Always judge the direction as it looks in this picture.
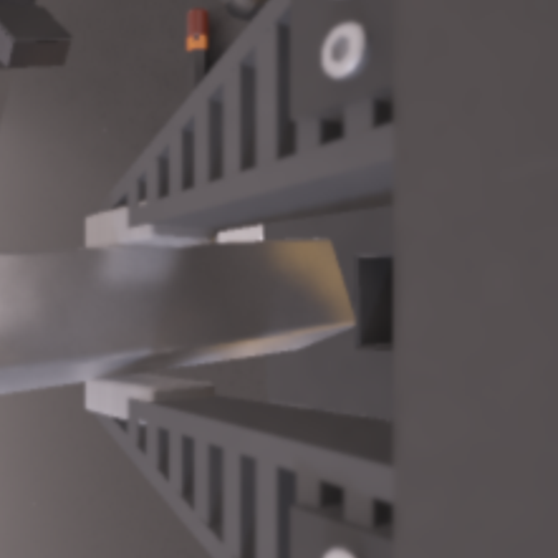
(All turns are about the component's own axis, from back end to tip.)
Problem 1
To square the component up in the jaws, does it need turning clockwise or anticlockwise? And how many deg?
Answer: 18° clockwise

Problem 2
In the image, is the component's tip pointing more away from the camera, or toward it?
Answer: away
